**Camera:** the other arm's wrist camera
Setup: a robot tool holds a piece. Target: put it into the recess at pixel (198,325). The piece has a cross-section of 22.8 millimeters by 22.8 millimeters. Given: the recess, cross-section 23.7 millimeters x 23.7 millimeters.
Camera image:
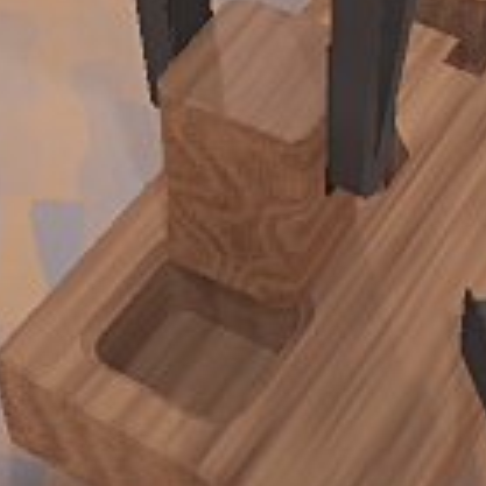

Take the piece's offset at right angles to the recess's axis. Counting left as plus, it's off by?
-10 mm

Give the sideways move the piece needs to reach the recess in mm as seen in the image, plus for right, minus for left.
-10 mm

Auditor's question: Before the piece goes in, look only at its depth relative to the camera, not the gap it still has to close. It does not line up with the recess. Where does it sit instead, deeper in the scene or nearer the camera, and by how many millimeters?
Deeper in the scene, 17 mm

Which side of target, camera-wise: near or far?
Far.
